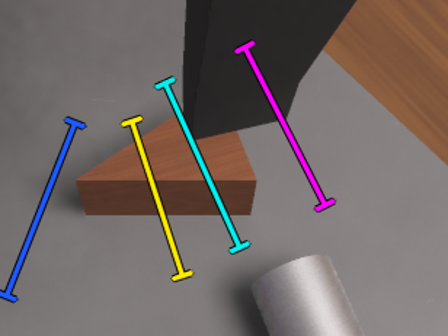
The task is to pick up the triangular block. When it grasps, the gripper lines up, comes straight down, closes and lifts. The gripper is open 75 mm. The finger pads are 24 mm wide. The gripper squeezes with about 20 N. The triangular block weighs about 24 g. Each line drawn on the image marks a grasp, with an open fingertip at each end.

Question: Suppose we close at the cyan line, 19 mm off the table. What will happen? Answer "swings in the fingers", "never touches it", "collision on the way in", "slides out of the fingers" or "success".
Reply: success
